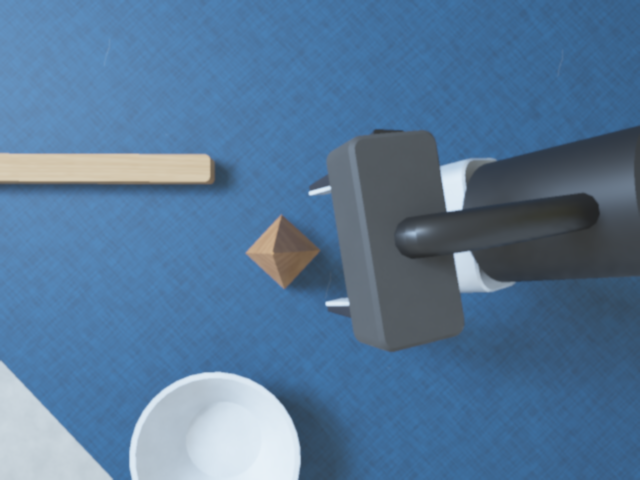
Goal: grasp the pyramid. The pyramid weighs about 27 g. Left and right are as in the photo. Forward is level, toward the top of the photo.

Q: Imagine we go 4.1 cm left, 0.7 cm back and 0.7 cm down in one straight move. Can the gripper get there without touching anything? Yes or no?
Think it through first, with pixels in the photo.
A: Path of the gripper's tip: (325, 247) to (266, 257)
Height above the table: 3.0 cm to 2.3 cm
Nothing is in the way.
Answer: Yes
